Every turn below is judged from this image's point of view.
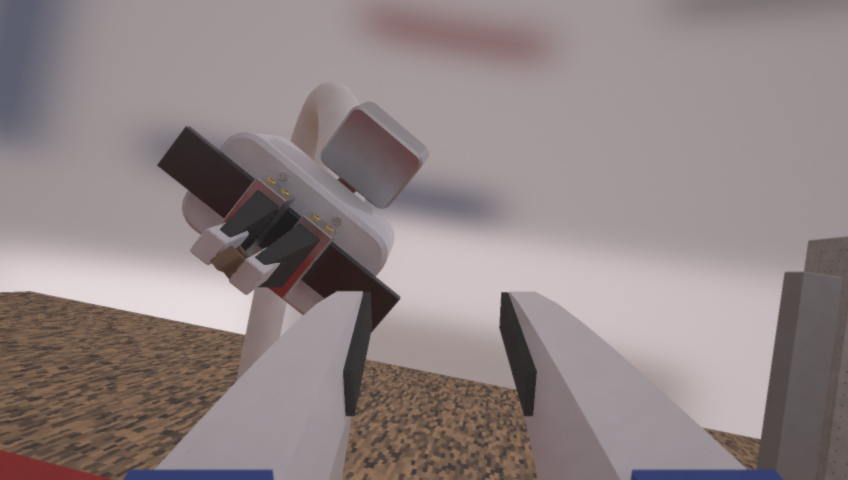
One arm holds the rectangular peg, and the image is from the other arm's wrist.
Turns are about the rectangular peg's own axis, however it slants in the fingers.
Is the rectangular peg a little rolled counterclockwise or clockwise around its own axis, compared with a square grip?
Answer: clockwise

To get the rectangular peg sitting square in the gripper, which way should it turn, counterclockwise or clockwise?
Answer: counterclockwise
